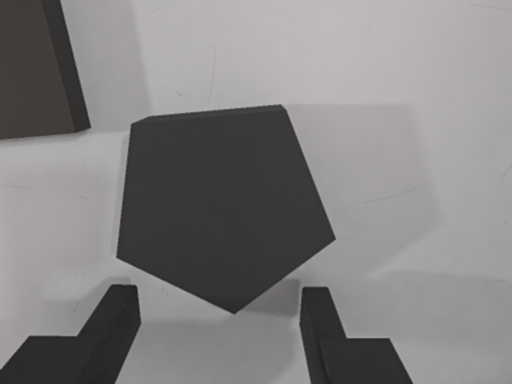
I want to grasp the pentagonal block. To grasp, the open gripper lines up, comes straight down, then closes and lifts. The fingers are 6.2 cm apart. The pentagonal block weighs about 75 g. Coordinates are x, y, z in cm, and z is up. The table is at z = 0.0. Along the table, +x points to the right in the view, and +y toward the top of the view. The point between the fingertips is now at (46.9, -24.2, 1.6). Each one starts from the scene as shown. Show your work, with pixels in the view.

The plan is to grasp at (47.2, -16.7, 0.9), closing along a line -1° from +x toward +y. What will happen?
Open fingertips: (132, 104) and (314, 108)
Their height above the table: 0.9 cm
Way in: clear.
The fingers overlap it by 1.2 cm from their tips.
Width at the pads: 5.1 cm
Once gripped, the pads press on it about 20° from head-on.
Weight: about 75 g
Center of mass: (223, 204), 3.1 cm horizontally from the middle of where it's gripped
The pads can hold that.
Answer: It's held firmly, and lifts cleanly.

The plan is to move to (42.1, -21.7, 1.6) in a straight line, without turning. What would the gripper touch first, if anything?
Path of the gripper's tip: (220, 303) to (85, 247)
Height above the table: 1.6 cm to 1.6 cm
After 1.2 cm, a finger hits the pentagonal block at (278, 280).
Answer: The pentagonal block
